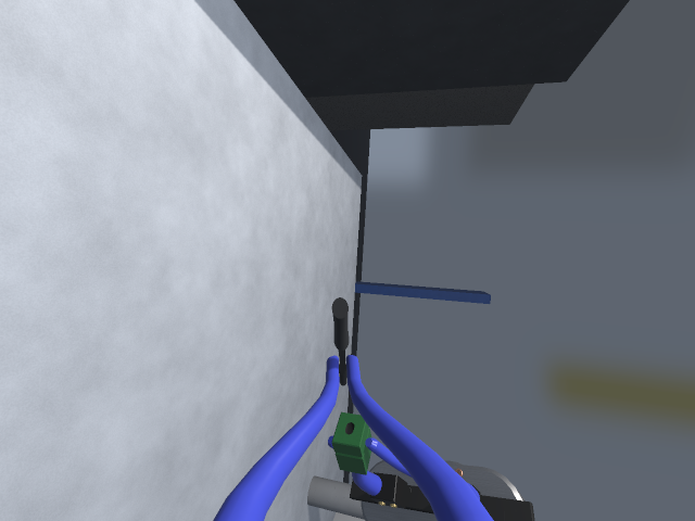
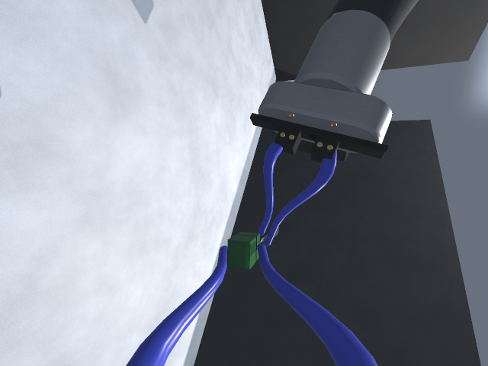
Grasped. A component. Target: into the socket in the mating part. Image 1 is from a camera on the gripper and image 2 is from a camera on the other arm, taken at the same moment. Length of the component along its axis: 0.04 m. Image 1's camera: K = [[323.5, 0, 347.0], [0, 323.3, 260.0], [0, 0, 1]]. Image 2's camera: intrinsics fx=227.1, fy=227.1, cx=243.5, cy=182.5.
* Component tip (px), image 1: [343, 382]
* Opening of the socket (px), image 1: [349, 428]
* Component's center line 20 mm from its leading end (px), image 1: [341, 348]
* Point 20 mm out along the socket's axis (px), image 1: [342, 398]
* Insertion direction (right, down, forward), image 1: [0.15, 0.86, 0.49]
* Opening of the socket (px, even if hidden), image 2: [249, 244]
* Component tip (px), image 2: [259, 240]
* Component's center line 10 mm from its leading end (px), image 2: [263, 238]
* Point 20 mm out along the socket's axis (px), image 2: [257, 237]
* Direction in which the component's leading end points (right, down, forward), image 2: [-0.42, -0.02, -0.91]
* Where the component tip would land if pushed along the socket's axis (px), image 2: [249, 250]
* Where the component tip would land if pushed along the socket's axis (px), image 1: [352, 420]
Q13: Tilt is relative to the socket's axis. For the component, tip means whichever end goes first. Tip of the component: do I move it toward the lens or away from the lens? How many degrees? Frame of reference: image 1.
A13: Toward the lens, 3°
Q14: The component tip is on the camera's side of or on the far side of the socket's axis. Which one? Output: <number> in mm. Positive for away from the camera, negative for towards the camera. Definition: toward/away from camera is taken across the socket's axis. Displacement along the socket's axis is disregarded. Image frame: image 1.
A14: 3.3
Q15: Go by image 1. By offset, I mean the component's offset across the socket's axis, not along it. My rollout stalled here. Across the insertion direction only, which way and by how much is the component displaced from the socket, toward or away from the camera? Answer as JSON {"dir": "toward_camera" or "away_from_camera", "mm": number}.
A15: {"dir": "away_from_camera", "mm": 3.3}
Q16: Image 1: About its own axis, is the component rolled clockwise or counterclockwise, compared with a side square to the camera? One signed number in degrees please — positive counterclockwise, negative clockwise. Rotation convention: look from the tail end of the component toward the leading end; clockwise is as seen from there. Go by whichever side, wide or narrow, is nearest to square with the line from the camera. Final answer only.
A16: 0
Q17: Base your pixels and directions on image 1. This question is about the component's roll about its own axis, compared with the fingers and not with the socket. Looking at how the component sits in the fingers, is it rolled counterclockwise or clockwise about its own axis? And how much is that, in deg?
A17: 0°
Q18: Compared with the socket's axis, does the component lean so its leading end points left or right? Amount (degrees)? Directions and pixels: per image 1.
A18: 7° left
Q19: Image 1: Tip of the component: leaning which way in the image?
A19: Left
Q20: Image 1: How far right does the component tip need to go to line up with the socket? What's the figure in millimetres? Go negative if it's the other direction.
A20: -1.9
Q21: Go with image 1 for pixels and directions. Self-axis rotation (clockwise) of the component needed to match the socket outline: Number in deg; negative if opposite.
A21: 18
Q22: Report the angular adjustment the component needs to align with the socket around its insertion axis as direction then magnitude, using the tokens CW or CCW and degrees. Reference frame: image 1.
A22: CW 18
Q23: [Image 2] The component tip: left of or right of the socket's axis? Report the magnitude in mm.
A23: 0.0 mm
